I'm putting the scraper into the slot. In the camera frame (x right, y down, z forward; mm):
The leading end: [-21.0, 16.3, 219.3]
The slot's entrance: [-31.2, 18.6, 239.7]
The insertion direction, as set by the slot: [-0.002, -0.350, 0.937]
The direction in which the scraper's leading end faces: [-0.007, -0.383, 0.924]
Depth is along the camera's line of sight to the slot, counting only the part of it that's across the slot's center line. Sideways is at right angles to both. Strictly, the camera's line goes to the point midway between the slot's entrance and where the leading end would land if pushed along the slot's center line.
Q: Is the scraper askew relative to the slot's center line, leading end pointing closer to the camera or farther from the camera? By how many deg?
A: 2 degrees closer
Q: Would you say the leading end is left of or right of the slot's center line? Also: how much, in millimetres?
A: 7.5 mm right
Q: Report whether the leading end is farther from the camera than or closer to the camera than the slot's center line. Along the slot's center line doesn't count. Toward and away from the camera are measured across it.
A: closer
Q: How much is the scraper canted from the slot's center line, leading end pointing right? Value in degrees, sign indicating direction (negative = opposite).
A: -1
